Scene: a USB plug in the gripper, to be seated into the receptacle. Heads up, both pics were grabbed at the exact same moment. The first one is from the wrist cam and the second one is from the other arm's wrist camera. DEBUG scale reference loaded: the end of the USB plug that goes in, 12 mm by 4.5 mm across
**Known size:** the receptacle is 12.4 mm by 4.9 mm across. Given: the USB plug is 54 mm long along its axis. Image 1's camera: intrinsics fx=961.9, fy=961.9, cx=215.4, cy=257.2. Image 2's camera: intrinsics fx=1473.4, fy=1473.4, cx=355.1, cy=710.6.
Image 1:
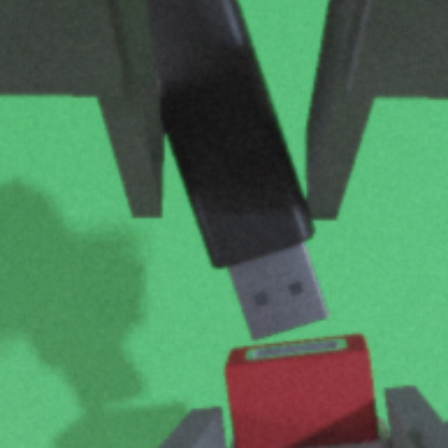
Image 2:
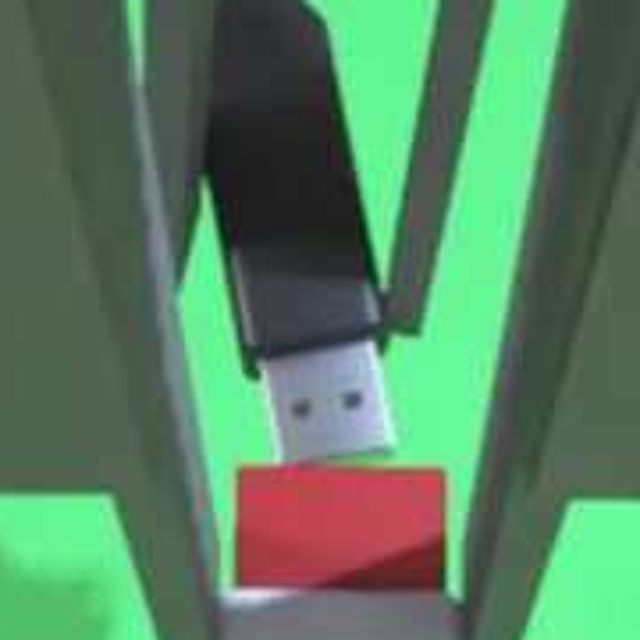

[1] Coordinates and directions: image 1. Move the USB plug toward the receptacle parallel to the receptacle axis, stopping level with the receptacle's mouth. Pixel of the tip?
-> [293, 346]
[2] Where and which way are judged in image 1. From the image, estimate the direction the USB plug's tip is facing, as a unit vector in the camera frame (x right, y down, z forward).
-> [0.33, 0.94, 0.11]
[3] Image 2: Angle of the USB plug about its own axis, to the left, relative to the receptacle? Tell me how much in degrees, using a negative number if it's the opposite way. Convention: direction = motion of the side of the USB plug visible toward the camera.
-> +2
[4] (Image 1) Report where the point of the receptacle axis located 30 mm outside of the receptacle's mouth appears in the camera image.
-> [269, 146]
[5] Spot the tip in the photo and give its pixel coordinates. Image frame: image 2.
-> [338, 464]
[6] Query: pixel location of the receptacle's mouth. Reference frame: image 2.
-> [341, 486]
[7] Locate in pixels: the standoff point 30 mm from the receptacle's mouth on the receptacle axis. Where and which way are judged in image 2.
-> [343, 215]
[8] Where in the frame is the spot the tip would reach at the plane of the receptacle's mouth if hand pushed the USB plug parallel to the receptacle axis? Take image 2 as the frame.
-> [337, 492]
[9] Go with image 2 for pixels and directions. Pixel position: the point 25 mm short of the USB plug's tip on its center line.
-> [294, 243]
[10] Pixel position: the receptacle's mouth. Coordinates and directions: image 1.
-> [296, 349]
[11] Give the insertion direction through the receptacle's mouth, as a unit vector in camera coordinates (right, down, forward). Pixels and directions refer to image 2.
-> [-0.01, 0.98, -0.19]
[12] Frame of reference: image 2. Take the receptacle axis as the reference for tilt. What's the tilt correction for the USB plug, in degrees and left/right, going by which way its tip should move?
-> 11° left
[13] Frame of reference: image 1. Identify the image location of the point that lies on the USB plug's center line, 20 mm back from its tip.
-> [247, 200]
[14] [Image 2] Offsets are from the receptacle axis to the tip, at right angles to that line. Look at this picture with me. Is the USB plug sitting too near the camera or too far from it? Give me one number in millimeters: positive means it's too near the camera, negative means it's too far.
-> -1.9 mm
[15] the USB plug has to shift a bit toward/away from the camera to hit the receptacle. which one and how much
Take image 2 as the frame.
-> toward, 1.9 mm
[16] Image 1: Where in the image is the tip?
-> [291, 326]
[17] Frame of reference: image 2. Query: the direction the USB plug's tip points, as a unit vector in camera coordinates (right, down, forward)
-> [0.19, 0.97, -0.16]
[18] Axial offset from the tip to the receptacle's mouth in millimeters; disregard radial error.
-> 3.0 mm
